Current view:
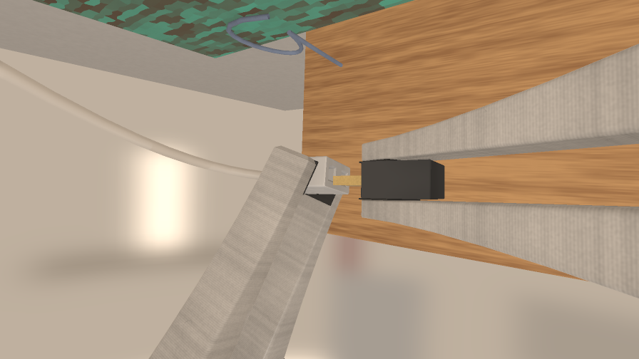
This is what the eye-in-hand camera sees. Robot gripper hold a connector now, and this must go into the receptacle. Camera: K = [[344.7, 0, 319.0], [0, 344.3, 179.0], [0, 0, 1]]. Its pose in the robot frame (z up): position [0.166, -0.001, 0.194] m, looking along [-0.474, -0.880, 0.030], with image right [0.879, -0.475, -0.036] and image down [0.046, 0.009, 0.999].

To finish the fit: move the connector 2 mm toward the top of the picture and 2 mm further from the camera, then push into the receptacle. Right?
No. Roll the connector 7° clockwise, as seen from its rear end. Then make that move, and guide it straight in.

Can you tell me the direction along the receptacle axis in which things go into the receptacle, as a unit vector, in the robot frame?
[-1.00, 0.00, 0.05]

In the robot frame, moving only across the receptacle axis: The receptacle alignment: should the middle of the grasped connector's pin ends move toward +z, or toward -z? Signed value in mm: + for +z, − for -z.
-2

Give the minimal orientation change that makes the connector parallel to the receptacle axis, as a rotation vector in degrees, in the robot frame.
[0, 0, -1]

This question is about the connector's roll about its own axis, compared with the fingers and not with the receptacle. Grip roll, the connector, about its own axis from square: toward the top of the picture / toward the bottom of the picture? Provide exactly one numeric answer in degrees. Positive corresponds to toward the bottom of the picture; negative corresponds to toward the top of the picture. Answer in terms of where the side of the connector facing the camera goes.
0
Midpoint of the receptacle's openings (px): (338, 176)
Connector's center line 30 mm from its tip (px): (415, 180)
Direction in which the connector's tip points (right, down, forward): [-0.87, 0.01, 0.50]
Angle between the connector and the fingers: 25°
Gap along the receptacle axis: 2 mm
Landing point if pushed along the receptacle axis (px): (336, 181)
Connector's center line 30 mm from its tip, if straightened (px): (416, 180)
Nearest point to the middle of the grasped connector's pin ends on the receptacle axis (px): (343, 176)
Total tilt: 1°
